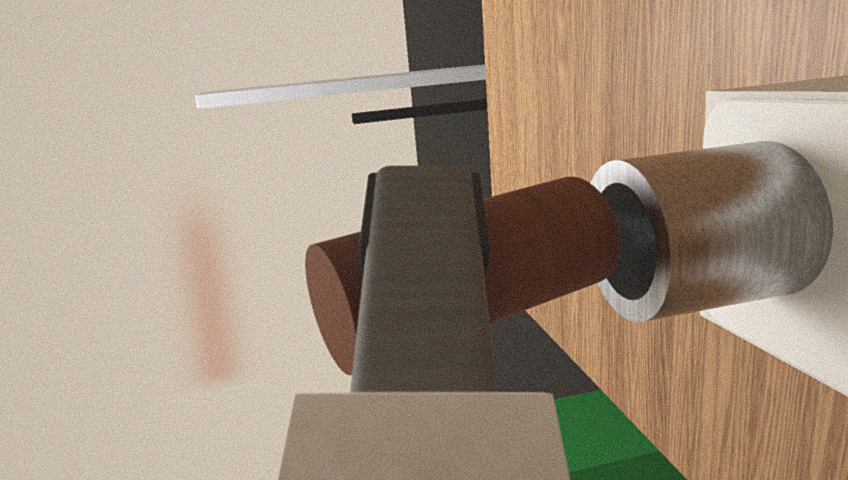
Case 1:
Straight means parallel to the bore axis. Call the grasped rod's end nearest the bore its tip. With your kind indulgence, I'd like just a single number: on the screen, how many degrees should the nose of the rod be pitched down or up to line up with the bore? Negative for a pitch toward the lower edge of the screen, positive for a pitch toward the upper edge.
-7°
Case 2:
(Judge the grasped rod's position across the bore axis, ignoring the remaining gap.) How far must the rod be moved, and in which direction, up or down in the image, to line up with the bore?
5 mm down
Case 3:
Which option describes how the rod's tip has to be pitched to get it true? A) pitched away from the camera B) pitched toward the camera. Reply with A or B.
B
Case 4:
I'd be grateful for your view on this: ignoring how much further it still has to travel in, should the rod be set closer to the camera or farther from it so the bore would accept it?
closer
